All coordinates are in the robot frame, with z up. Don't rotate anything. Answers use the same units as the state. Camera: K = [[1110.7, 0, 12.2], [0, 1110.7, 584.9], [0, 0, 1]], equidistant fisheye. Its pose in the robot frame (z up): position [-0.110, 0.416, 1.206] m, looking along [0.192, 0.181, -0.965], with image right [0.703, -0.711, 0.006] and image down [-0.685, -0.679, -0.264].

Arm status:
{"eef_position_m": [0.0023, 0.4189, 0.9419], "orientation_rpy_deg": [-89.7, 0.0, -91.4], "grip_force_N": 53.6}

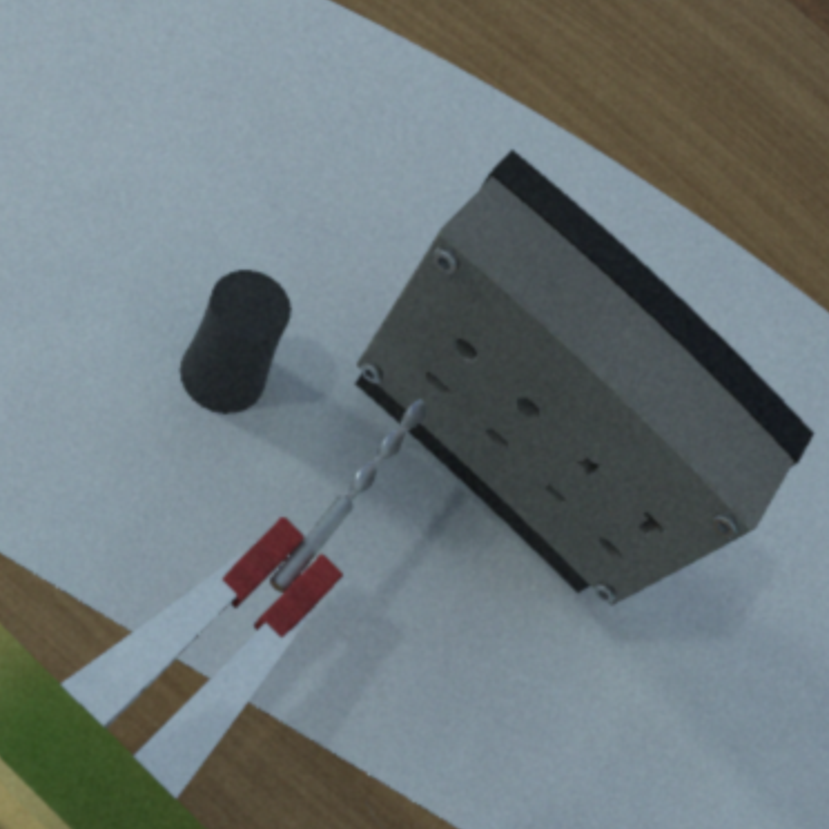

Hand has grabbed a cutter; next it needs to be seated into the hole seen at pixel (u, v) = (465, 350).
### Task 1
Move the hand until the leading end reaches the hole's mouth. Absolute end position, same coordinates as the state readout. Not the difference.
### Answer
[0.0070, 0.4195, 0.9685]
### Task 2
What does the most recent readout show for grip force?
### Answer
53.6 N
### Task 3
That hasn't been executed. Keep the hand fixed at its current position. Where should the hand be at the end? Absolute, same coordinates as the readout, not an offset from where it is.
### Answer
[0.0023, 0.4189, 0.9419]
